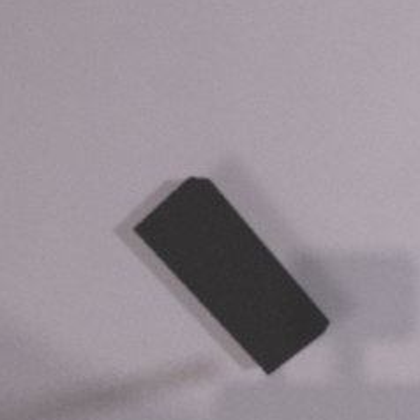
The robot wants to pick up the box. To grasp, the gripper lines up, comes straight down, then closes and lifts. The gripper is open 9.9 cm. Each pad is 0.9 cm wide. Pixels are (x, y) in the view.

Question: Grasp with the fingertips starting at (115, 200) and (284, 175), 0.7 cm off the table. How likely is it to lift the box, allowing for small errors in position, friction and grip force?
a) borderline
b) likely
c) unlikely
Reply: c
